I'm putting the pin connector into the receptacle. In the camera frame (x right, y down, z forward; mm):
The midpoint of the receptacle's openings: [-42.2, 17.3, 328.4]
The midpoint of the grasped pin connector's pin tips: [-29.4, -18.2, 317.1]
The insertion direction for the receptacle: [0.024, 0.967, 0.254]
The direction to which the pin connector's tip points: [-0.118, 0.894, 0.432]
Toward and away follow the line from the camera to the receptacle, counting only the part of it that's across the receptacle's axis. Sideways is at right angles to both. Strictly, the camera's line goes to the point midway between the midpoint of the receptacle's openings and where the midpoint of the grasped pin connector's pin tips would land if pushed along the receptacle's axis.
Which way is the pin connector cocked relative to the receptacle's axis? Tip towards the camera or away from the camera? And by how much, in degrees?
Away, 12.0°

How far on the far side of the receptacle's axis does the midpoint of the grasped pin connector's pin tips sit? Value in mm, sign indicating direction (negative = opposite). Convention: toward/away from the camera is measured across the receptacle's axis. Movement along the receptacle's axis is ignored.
-3.5

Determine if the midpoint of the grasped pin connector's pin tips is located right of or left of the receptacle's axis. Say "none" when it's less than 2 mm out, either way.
Right

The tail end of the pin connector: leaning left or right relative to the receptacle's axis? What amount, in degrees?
Right, 6.7°
